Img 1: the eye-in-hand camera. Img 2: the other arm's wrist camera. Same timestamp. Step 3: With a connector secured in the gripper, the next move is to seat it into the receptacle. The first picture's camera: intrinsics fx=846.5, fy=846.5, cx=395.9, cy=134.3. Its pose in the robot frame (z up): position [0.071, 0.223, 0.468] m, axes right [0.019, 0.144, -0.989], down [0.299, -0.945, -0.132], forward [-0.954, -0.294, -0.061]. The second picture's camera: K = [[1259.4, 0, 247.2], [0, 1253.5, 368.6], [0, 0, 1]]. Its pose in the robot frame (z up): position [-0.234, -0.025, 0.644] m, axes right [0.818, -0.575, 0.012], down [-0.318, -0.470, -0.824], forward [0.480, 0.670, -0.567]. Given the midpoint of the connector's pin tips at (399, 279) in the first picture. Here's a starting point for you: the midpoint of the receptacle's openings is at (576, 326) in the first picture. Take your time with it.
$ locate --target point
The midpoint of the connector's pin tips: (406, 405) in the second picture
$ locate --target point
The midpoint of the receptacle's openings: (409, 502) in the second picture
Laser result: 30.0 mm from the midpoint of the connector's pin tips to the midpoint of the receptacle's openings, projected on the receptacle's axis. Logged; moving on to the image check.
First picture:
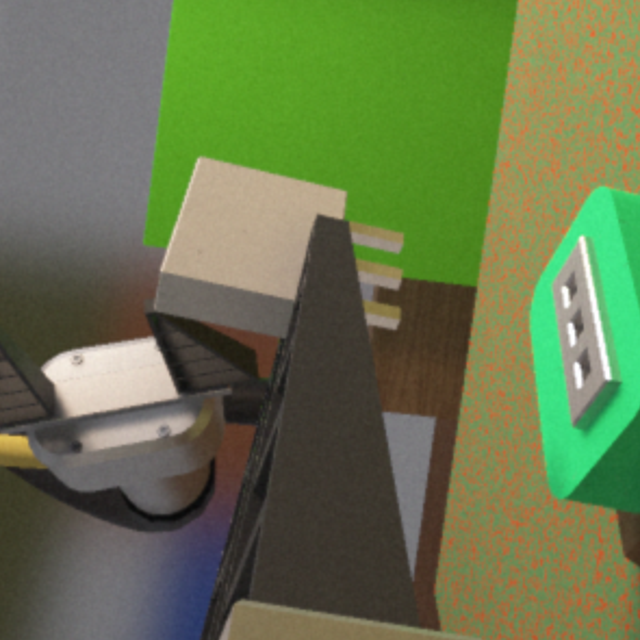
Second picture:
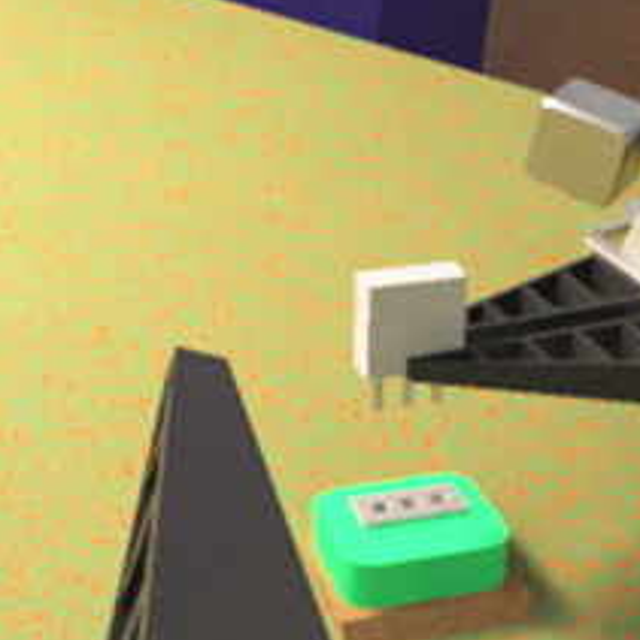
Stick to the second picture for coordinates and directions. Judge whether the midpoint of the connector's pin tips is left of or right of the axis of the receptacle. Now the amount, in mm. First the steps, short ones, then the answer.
Tip at (406, 405), receptacle at (409, 502)
Gap along the axis ≈ 30.0 mm
Pushed straight in, it lands at (402, 505)
Its miss has a component of 6.8 px left
Scale that way ≈ 3.82 px/mm
Offset = 6.8 / 3.82 = 1.8 mm
=> left, 1.8 mm
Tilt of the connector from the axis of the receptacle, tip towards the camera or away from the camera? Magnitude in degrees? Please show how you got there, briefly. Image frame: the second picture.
Tip at (406, 405)
30 mm back along its center line: (411, 296)
If it were straight, that would be at (411, 296)
The difference has a component of 0.0 px towards the camera
At about 1.62 px/mm, that's 0.0 / 1.62 = 0.0 mm
Its back end leans asin(0.0 / 30) = 0° that way
=> 0°
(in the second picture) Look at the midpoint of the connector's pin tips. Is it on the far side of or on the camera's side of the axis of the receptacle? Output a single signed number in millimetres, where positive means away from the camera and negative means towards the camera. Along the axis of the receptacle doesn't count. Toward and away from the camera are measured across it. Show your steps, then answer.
The second picture: tip at (406, 405), receptacle at (409, 502)
The first picture: tip at (399, 279), receptacle at (576, 326)
Let g be the gap along the axis, d the offset away from the second picture's camera, and s the offset to the right in the second picture
s ≈ -1.8 mm
In the second picture it looks 24.5 mm out along the axis: 0.84 g + 0.54 d = 24.5
In the first picture it looks 28.4 mm out along the axis: 0.92 g - 0.36 d - 0.14 s = 28.4
Solving: g = 30.1 mm, d = -1.4 mm
=> -1.4
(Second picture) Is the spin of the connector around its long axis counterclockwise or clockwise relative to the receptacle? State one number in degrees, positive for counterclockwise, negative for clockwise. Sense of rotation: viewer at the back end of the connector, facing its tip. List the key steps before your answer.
Across its tip, its midline runs from (372, 409) to (441, 400)
Matched to the receptacle, that would run from (372, 409) to (441, 400)
So it's rolled about 0°
=> 0
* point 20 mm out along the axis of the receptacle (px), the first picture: (460, 300)
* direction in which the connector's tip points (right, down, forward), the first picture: [0.96, 0.24, 0.15]
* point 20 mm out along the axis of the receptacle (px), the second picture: (412, 436)
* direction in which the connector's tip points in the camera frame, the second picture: [0.02, 0.89, 0.45]
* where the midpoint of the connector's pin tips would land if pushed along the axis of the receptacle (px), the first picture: (572, 318)
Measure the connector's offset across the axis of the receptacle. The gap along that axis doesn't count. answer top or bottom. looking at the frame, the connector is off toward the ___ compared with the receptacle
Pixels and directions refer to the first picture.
top
